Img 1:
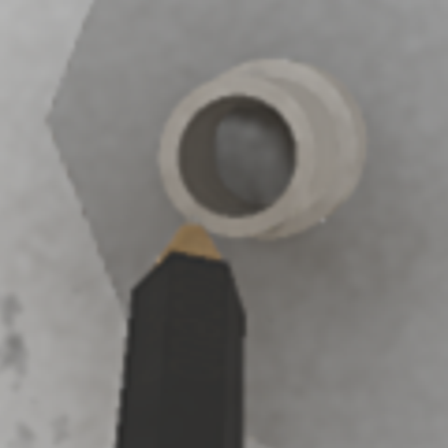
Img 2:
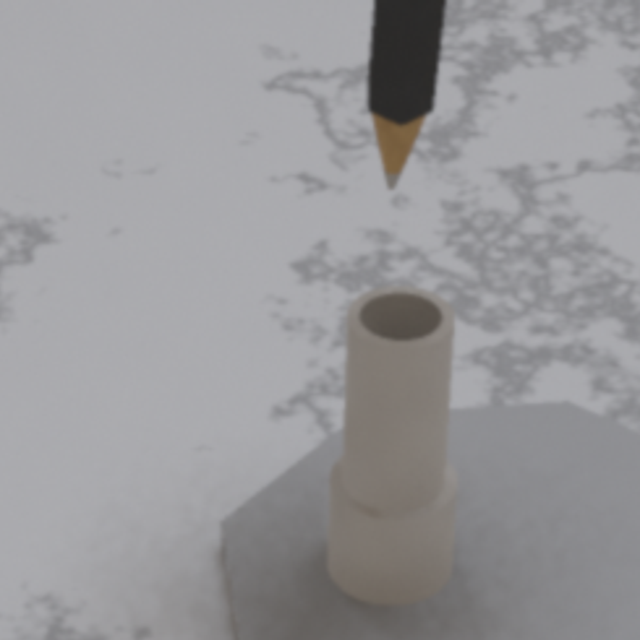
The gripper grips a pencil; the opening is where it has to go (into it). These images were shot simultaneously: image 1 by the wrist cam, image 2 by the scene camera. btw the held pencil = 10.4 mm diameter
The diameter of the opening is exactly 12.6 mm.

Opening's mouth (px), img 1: (236, 156)
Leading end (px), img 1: (193, 219)
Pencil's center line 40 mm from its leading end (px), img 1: (182, 399)
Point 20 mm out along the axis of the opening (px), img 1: (212, 162)
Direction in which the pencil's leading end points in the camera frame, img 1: [0.08, -0.57, 0.82]
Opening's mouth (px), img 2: (400, 316)
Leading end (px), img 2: (391, 187)
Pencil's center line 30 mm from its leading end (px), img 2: (405, 47)
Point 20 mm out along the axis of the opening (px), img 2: (405, 204)
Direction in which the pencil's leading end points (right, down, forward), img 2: [0.00, 0.48, 0.87]
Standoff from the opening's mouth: 25.8 mm
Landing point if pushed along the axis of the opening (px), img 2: (385, 334)
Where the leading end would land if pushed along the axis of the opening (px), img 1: (225, 207)
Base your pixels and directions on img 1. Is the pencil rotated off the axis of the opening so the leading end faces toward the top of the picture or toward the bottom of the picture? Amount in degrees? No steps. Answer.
Up, 18 deg
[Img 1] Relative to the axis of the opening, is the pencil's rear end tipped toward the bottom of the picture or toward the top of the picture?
Down
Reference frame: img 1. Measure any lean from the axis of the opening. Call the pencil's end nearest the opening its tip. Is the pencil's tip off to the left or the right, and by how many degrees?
The left, 6°
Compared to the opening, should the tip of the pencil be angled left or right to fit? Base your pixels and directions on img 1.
Right.
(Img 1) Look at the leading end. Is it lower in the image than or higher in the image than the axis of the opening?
Lower
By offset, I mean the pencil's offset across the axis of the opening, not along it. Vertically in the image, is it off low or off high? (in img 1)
Low
